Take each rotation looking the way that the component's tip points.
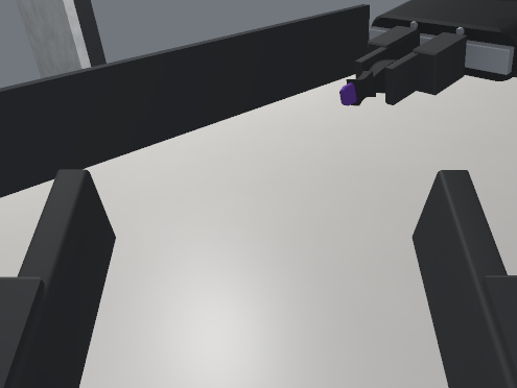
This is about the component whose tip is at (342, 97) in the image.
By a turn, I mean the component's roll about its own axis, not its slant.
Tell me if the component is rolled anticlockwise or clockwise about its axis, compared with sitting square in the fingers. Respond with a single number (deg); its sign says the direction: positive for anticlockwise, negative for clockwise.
-9.8
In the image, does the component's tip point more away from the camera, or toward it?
toward
